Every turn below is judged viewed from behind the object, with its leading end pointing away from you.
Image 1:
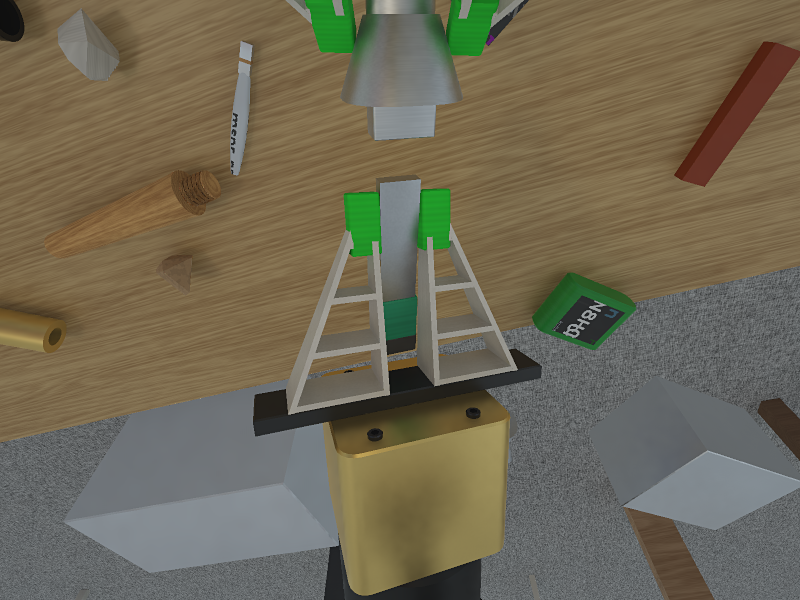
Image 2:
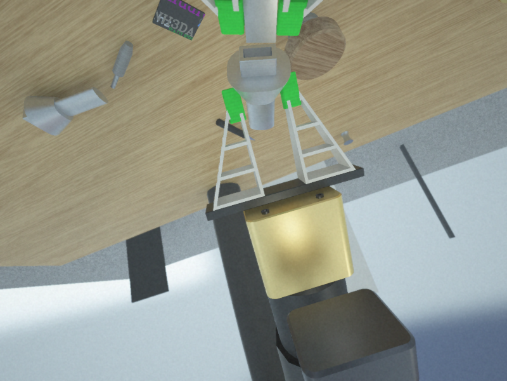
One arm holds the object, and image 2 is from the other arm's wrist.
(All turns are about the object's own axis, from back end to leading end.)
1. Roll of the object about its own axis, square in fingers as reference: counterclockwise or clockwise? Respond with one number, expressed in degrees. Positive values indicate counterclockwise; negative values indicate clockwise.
15
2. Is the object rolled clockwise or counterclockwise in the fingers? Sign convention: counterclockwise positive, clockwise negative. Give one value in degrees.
15
